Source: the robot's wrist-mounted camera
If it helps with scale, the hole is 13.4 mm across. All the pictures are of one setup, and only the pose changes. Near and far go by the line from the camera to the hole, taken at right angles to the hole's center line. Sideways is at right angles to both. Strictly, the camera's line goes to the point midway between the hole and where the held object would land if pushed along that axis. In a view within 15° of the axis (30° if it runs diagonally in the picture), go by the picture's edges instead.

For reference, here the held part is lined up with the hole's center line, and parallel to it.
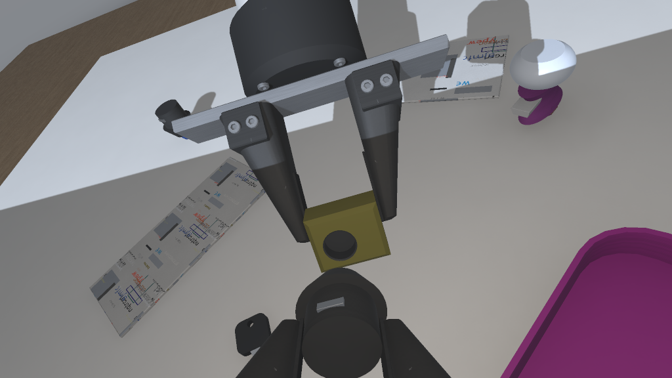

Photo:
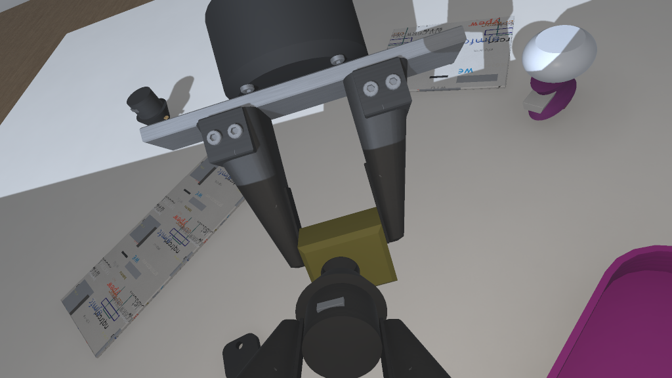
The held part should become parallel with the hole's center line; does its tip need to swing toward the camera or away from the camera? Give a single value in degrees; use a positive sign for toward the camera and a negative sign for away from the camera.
4

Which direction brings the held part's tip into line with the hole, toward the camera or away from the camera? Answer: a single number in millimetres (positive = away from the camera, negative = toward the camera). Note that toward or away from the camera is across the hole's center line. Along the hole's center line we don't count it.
-0.1

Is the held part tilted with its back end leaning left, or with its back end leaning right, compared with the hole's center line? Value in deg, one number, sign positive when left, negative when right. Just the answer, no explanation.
2

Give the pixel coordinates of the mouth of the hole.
(340, 273)

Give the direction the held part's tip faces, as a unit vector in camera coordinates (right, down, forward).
[0.00, -0.35, 0.94]

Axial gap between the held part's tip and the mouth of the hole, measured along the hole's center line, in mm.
3.2 mm

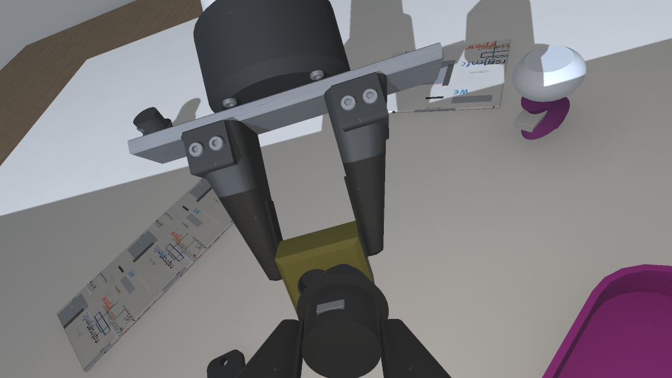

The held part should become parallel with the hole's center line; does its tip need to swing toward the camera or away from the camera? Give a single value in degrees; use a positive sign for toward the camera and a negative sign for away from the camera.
-4

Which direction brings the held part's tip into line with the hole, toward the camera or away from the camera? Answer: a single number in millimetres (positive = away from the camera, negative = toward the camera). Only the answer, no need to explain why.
5.6

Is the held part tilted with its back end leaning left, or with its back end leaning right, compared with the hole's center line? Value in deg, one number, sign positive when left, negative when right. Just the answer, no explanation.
2

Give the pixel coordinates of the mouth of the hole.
(317, 286)

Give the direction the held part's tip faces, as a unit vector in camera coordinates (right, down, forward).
[0.04, -0.41, 0.91]

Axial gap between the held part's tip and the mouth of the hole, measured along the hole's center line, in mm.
0.5 mm

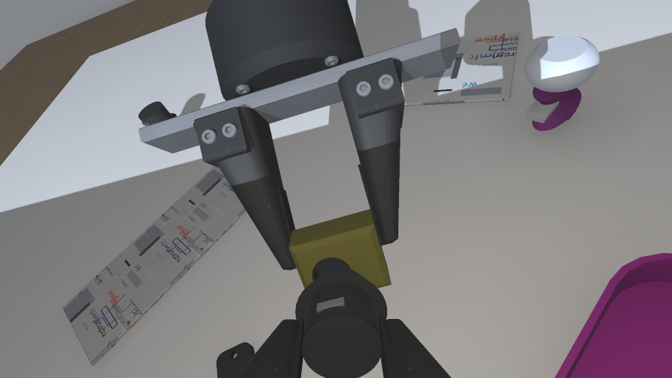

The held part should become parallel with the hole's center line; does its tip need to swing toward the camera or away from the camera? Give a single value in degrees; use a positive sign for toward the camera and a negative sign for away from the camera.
0

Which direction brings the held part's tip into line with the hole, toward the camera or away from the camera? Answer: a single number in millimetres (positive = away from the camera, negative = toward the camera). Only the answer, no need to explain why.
-1.4

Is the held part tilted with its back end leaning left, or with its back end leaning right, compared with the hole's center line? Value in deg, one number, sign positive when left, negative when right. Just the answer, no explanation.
0

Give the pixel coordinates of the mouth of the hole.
(332, 275)

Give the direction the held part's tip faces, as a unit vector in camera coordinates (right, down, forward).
[0.00, -0.35, 0.94]

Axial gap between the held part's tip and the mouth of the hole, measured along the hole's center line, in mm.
0.2 mm

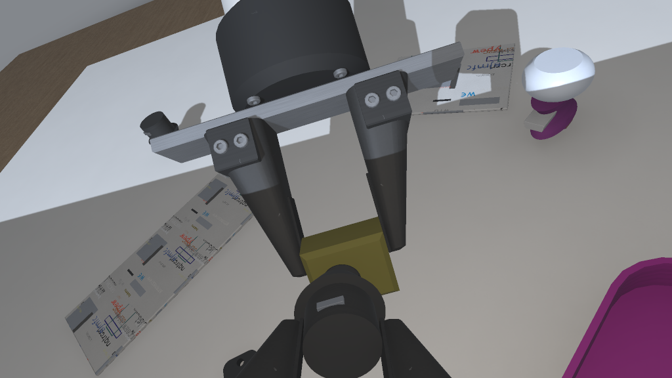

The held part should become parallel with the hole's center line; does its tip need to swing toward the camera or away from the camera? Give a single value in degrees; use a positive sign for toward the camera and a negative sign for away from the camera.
1

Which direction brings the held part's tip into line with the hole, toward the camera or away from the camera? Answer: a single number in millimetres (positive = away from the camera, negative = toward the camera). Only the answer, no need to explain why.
1.2

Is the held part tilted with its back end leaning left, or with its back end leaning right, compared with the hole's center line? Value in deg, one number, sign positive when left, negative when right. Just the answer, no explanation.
-1

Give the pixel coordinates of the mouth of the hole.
(341, 281)

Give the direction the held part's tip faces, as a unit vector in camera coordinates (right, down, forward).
[-0.04, -0.30, 0.95]

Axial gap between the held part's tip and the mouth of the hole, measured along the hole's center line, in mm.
1.9 mm

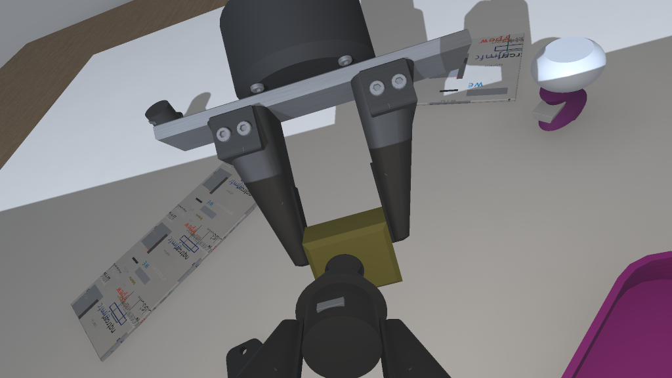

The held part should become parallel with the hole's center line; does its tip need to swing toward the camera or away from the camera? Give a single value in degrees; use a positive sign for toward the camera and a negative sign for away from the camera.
0

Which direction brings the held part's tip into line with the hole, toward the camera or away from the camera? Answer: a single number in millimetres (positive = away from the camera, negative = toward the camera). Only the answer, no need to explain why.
-1.4

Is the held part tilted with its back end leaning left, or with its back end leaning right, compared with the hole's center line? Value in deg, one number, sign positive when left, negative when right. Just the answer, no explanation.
0

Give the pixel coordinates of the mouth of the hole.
(344, 271)

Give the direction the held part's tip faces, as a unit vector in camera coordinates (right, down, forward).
[0.00, -0.35, 0.94]

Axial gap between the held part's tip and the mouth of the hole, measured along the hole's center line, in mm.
2.6 mm

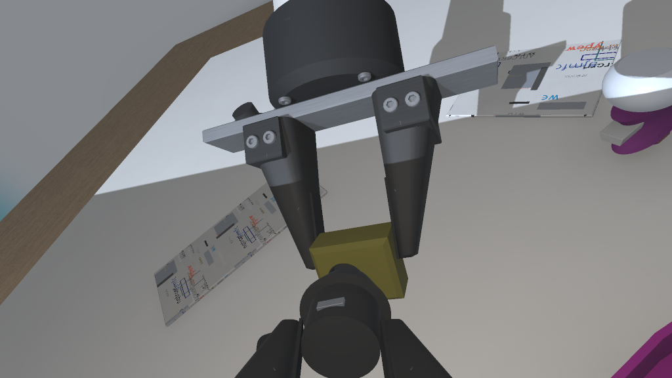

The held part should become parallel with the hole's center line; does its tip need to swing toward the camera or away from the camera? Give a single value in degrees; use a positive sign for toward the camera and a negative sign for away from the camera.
3

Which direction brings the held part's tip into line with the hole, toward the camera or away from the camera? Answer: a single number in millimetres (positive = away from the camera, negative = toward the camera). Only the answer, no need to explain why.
5.1

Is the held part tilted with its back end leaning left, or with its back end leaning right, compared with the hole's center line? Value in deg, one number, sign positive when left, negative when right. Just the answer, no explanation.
-9

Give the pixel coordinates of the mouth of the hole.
(346, 280)

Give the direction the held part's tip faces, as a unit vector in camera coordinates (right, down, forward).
[0.11, -0.35, 0.93]

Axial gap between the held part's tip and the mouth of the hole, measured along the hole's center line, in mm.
5.7 mm

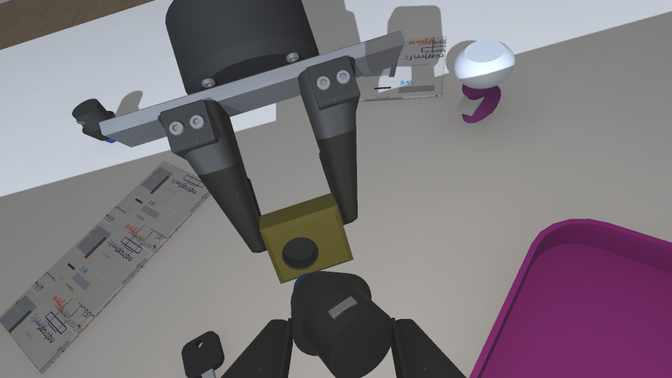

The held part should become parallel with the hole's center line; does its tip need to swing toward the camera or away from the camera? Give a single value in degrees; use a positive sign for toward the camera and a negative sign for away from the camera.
-3

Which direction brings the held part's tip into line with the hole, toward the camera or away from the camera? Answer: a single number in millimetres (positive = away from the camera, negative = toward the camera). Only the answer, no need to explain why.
-2.2

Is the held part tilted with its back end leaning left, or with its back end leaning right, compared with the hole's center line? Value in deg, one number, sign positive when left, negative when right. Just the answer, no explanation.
-21

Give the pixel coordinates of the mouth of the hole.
(300, 253)

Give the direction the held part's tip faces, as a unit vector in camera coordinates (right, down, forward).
[-0.52, -0.30, 0.80]

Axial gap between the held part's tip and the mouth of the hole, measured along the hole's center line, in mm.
18.5 mm
